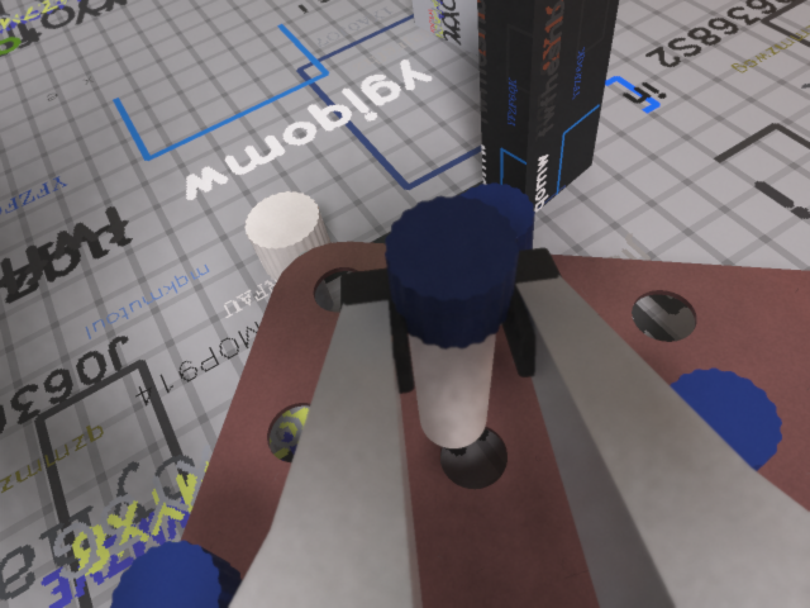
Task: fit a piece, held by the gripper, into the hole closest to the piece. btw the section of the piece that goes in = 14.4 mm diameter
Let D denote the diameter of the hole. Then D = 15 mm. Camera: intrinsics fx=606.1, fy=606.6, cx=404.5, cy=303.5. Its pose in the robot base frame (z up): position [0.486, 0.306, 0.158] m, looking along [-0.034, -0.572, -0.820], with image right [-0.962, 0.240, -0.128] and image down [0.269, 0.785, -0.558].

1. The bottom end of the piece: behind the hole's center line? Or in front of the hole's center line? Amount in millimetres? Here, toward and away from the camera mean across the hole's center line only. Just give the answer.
5.8 mm behind
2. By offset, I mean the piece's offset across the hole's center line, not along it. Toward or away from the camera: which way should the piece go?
Toward the camera
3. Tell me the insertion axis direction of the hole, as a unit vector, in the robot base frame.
[0.00, 0.00, -1.00]
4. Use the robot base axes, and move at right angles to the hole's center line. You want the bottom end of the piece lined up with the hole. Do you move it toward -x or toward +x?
-x
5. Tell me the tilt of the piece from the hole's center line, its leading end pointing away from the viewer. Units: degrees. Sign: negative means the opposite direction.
1.4
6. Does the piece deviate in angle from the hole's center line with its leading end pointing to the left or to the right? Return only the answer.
left
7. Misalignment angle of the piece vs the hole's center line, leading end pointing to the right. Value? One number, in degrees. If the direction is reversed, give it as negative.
-3.2
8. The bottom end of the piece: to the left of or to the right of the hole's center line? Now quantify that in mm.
3.4 mm left
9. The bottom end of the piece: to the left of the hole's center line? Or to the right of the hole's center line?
left
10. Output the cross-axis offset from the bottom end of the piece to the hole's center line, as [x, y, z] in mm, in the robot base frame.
[-2.3, 6.3, 0.0]
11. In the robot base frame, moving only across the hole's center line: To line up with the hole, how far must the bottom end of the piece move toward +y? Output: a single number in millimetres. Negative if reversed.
6.3
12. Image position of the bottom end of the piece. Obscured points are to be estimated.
[453, 417]
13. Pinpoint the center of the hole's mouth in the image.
[473, 455]
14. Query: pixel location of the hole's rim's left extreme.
[439, 459]
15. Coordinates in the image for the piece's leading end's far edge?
[449, 390]
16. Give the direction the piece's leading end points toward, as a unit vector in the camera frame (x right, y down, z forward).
[0.07, 0.54, 0.84]
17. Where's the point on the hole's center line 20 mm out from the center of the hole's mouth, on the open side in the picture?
[469, 419]
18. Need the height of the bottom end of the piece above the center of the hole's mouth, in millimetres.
8.3
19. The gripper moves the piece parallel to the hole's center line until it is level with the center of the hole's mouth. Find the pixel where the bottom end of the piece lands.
[455, 432]
